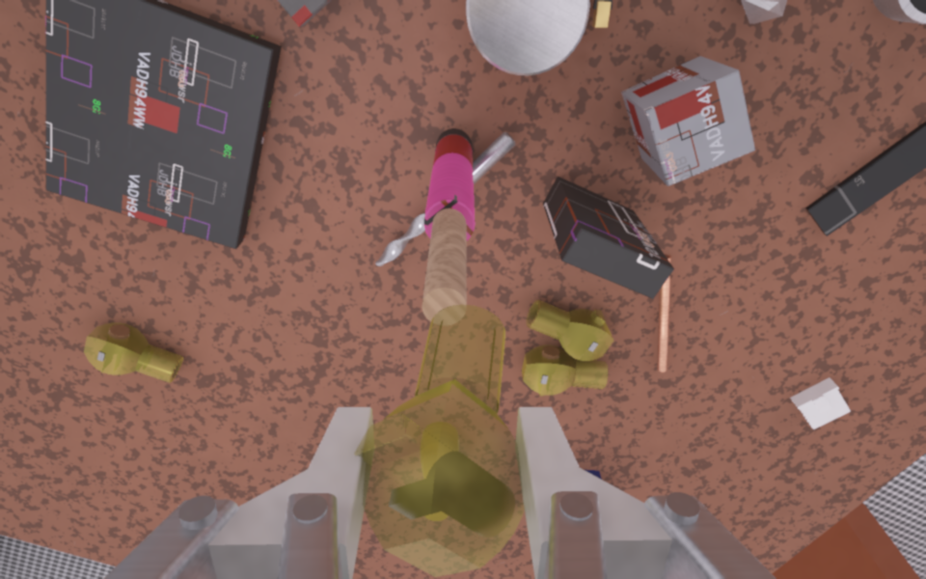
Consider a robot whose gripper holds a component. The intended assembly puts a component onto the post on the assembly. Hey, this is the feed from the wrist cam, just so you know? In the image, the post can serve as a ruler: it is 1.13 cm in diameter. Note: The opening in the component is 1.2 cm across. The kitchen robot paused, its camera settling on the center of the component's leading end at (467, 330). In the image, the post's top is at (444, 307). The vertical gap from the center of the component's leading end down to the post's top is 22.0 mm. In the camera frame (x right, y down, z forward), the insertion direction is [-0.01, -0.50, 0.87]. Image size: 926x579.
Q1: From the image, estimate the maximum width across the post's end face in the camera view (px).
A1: 44 px
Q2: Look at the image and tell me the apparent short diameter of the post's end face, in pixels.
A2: 38 px
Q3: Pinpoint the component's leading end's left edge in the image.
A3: (430, 326)
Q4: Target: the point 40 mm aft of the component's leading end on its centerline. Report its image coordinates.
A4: (439, 510)
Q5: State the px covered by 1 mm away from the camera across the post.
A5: 3.4
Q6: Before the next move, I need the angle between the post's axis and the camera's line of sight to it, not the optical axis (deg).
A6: 31°
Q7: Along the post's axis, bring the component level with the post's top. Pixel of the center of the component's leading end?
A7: (467, 281)
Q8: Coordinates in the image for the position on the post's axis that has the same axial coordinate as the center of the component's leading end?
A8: (441, 358)
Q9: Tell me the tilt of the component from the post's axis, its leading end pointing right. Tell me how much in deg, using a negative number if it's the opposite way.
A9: 6
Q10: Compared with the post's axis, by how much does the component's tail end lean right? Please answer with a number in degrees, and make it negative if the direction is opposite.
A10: -6
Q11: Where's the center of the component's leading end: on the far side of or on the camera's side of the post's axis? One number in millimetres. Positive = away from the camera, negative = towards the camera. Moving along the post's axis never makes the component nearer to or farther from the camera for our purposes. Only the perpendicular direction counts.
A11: -8
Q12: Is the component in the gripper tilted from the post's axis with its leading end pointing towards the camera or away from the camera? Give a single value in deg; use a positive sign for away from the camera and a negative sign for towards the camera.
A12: -15
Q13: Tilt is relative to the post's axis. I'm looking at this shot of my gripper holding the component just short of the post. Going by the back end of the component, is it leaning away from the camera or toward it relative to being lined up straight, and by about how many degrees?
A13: Away from the camera, 15°
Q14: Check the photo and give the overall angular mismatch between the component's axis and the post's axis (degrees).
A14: 16°
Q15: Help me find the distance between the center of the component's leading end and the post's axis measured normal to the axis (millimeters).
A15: 9 mm
